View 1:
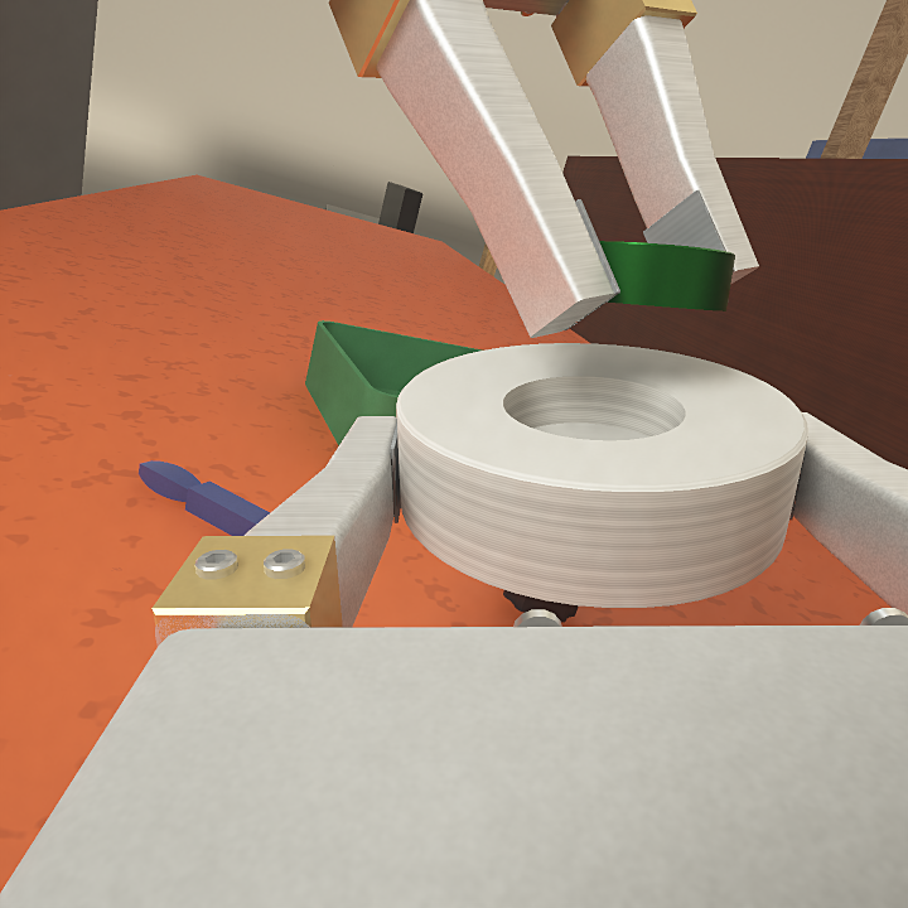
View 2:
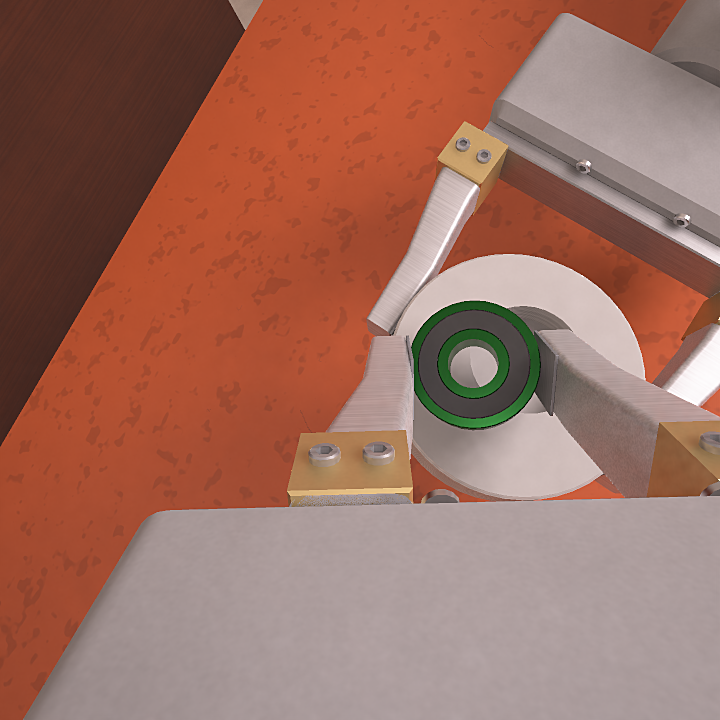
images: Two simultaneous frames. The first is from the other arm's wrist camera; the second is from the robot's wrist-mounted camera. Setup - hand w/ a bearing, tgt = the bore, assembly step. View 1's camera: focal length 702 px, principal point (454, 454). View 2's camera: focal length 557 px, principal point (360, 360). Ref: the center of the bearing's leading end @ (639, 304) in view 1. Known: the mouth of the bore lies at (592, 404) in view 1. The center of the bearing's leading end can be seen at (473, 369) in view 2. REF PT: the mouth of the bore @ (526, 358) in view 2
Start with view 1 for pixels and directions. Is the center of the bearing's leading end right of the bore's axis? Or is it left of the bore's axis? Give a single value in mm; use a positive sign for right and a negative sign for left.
7

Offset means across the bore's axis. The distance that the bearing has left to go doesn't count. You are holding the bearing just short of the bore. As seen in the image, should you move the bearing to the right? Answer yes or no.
No

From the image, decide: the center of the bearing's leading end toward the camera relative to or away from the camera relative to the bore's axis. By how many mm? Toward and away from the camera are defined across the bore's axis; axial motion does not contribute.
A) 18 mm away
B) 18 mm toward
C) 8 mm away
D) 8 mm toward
A

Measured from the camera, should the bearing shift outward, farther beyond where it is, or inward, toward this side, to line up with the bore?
Inward

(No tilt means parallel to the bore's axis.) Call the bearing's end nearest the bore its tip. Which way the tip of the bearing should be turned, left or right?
It should be turned to the right.

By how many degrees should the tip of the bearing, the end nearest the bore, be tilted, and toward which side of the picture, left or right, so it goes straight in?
2° to the right

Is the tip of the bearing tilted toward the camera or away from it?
toward
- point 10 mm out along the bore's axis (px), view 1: (596, 351)
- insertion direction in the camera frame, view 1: [0.00, 0.91, 0.42]
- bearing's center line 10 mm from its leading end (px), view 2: (472, 363)
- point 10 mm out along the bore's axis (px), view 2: (535, 348)
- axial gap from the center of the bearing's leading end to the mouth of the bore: 15 mm
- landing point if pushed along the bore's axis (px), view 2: (465, 382)
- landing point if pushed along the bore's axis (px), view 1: (631, 376)

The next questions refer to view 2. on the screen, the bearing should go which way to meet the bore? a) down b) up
b

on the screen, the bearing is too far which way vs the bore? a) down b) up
a
